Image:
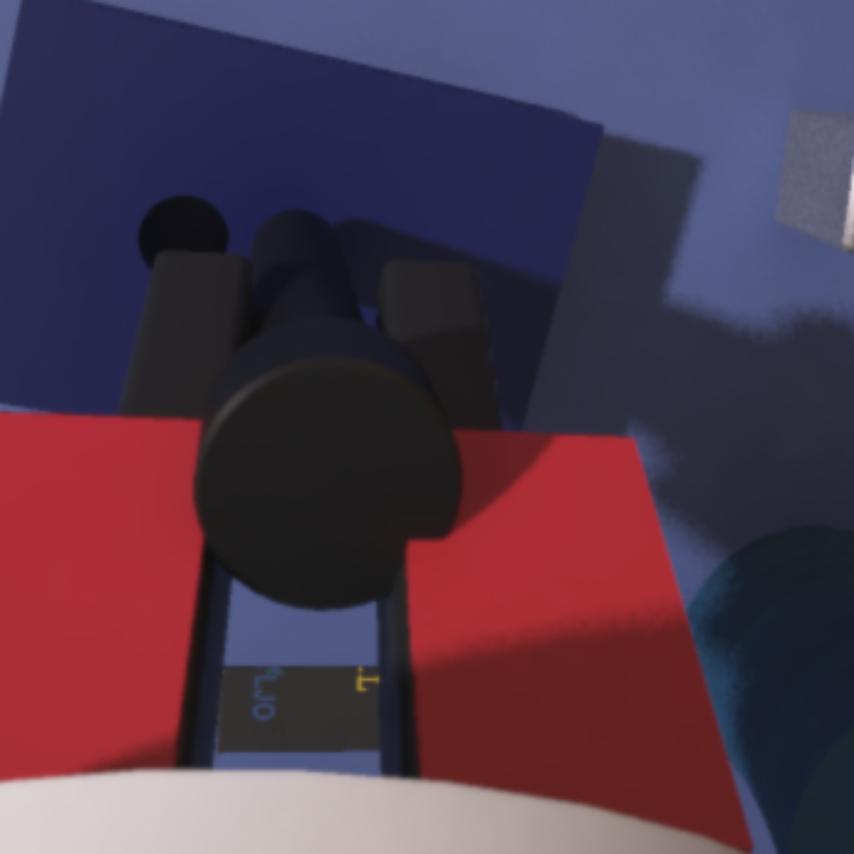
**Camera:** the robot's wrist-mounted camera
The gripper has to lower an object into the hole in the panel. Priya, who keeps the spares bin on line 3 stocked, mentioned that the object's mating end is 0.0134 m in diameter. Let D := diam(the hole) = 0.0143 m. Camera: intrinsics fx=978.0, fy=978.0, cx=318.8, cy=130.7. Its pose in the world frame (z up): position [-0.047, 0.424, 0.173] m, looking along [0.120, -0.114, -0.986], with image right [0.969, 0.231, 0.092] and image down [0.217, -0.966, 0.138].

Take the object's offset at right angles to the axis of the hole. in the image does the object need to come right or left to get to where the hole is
left

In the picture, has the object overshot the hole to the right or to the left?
It has overshot to the right.

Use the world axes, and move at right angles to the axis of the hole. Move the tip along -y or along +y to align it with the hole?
-y

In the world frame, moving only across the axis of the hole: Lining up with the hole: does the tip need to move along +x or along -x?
-x

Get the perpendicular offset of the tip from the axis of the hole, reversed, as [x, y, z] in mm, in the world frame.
[-16.8, -3.6, 0.0]

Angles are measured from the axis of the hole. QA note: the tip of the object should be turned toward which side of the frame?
Left

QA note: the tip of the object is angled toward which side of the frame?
Right

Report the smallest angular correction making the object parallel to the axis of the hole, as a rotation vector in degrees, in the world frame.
[-1, 2, 0]
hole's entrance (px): x=183, y=239
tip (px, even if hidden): x=295, y=249
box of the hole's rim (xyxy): [138, 195, 228, 283]
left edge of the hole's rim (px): x=137, y=240
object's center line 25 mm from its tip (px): x=302, y=301
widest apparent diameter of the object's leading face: 67 px
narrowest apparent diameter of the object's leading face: 65 px
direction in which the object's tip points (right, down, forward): [-0.06, -0.14, 0.99]

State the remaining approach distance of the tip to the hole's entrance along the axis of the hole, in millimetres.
Can't tell exactly when looking along the axis: about 4 to 21 mm. A look from the side would settle it.
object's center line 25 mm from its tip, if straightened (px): x=308, y=300
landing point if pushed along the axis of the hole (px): x=292, y=239
